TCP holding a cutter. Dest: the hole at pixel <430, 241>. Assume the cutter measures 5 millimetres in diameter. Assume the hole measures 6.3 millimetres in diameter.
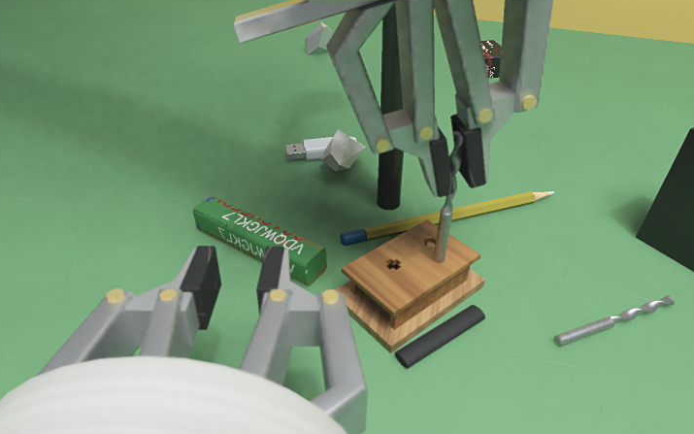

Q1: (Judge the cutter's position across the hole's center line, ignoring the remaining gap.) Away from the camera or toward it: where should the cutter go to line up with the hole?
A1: Away from it

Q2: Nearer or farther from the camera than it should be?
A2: nearer

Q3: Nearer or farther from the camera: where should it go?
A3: farther

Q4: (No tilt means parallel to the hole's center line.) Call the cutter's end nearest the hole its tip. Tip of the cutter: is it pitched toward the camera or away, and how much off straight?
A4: Away, 3°

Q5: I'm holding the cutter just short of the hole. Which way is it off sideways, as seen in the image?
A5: Right.
